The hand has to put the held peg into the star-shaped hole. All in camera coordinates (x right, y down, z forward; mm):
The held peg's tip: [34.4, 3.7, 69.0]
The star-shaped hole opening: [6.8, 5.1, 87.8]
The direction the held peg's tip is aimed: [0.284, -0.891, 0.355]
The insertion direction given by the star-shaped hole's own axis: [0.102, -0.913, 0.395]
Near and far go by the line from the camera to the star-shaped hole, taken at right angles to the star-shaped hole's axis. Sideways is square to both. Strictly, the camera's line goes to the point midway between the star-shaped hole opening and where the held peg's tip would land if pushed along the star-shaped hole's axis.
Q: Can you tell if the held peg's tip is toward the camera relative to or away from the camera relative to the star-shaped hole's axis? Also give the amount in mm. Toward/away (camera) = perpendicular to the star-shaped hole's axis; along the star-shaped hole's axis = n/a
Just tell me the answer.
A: toward, 11 mm
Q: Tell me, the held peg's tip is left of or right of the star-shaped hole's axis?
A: right
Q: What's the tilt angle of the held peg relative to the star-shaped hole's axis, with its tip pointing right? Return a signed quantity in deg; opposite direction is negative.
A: 11
